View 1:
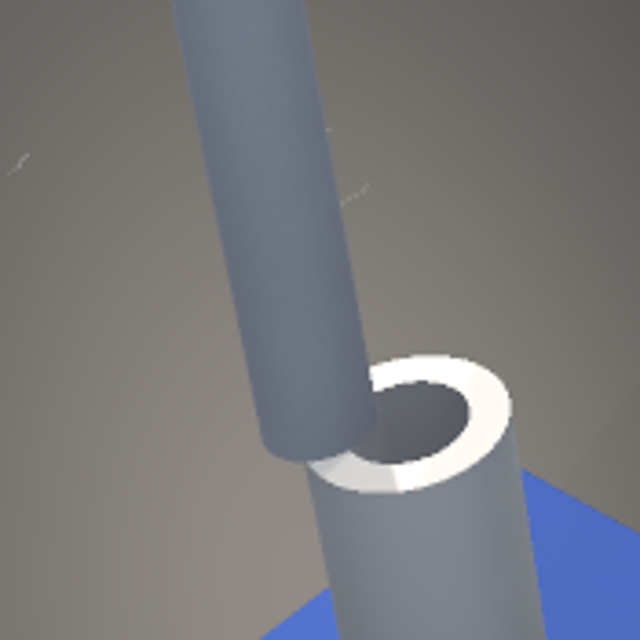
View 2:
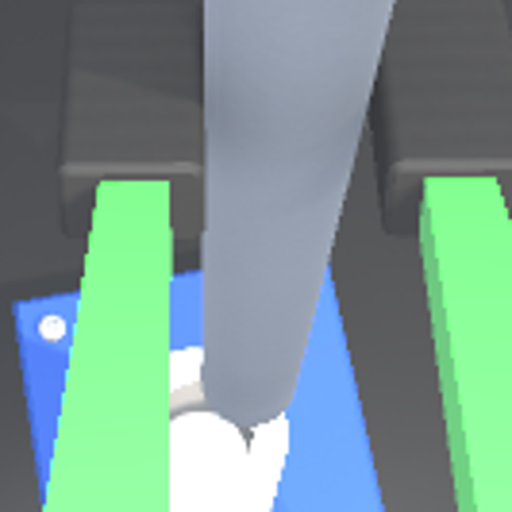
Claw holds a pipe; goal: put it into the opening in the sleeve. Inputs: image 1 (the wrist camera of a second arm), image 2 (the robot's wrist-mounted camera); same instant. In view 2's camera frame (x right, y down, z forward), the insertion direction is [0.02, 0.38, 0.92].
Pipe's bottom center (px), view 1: (319, 423)
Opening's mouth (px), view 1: (406, 421)
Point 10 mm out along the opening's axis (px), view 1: (392, 343)
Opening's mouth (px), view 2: (200, 433)
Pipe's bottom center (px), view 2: (248, 379)
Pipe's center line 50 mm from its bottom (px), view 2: (263, 263)
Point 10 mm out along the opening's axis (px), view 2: (200, 417)
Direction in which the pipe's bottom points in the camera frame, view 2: [0.02, 0.38, 0.92]
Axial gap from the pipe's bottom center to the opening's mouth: 0.2 mm
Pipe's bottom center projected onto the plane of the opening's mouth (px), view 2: (248, 379)
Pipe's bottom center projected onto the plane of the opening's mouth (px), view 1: (319, 424)

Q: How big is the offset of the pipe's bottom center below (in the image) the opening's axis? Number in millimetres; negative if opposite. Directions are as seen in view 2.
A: -6.7

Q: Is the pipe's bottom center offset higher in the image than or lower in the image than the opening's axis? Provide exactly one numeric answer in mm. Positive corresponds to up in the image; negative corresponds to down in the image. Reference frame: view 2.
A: 6.7

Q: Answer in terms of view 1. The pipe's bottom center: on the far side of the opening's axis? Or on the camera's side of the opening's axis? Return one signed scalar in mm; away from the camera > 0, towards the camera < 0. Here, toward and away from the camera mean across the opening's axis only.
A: 2.9

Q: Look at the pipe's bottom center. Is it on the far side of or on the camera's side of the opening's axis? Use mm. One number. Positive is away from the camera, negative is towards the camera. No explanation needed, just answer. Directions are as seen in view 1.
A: 2.9
